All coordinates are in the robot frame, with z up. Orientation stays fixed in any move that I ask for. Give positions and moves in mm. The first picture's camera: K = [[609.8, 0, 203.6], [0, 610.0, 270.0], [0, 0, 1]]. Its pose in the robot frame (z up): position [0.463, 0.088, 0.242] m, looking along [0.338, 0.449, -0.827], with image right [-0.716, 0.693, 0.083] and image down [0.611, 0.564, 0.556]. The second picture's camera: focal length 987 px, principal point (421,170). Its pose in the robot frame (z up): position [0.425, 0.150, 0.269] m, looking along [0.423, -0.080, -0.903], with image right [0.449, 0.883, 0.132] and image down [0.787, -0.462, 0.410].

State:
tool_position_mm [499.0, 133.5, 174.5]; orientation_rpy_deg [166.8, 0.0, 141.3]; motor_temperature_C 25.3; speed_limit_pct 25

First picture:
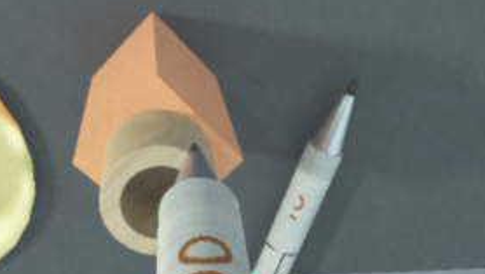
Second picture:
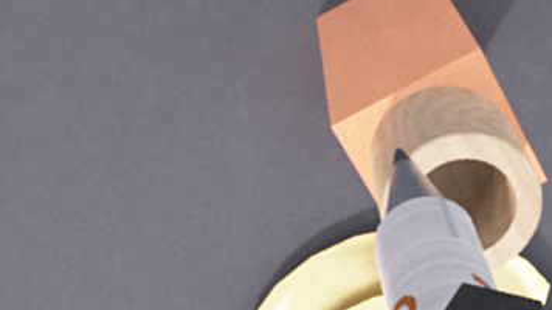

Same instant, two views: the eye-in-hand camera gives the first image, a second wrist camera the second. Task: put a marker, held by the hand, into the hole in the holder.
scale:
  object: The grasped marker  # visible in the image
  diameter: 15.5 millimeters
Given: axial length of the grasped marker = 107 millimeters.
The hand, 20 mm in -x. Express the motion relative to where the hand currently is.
[-20.0, 0.0, 0.0]
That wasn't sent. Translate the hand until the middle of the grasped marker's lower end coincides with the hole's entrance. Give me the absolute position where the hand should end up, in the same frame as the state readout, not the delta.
[515.4, 138.5, 174.3]
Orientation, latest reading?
[166.8, 0.0, 141.3]
